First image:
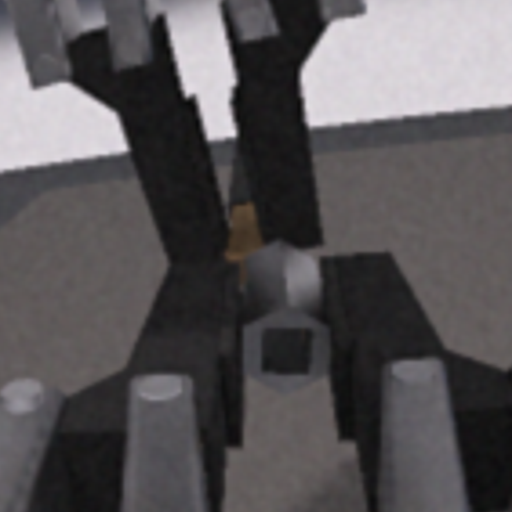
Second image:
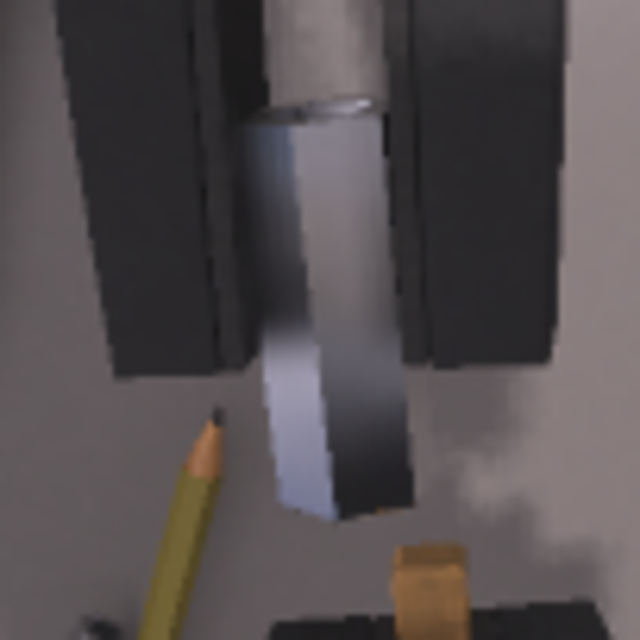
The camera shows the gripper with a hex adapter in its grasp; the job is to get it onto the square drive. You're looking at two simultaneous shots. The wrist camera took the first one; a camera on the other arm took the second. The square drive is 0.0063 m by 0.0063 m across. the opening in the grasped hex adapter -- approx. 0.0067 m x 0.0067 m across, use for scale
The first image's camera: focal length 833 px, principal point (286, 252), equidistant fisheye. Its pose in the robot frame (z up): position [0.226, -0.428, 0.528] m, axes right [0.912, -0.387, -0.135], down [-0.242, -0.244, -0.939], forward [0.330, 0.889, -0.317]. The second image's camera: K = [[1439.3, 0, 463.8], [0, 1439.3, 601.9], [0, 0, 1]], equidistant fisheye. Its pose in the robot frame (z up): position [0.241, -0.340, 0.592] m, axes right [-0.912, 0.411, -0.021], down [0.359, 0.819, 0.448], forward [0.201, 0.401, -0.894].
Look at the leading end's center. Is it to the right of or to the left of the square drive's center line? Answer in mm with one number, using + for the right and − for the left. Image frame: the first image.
5

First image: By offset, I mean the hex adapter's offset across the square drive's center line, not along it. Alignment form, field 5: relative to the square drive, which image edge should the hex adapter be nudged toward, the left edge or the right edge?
Left edge

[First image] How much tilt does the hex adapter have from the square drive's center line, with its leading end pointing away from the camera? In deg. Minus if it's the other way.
3

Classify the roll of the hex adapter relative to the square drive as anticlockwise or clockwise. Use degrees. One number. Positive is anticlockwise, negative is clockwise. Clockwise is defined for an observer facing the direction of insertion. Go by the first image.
-13

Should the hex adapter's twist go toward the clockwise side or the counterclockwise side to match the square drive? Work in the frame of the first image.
counterclockwise

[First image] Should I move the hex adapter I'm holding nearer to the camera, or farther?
I should move it farther.

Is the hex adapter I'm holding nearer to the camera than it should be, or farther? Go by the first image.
It's nearer than it should be.
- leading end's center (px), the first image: (278, 276)
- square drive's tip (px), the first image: (247, 270)
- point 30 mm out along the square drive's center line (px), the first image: (245, 343)
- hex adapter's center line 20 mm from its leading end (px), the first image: (283, 319)
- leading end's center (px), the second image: (359, 490)
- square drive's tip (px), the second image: (429, 555)
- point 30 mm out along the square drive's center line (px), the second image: (404, 207)
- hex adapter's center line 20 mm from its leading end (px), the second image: (334, 259)
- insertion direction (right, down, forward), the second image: [0.06, 0.90, 0.44]
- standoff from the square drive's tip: 6 mm
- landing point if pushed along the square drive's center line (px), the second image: (365, 560)
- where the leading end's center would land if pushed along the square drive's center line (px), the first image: (277, 263)
